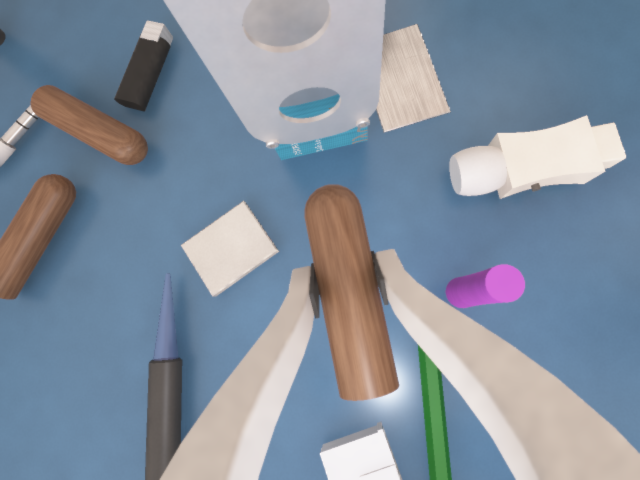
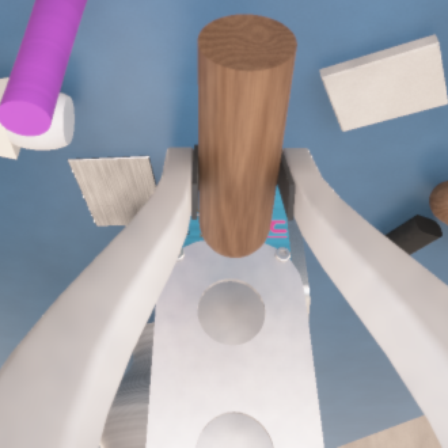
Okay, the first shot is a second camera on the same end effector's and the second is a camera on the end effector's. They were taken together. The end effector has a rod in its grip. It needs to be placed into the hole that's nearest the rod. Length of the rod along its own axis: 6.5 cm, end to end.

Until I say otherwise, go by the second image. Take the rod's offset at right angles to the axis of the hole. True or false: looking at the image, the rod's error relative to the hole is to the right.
False

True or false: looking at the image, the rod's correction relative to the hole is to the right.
True

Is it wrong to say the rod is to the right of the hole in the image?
Yes

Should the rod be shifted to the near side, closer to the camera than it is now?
Yes

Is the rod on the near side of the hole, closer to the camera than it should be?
No

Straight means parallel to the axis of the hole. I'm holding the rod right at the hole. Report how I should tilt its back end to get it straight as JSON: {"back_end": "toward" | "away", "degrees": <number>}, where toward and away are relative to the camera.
{"back_end": "toward", "degrees": 5}

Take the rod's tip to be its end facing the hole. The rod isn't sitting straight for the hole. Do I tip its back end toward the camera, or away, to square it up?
Toward
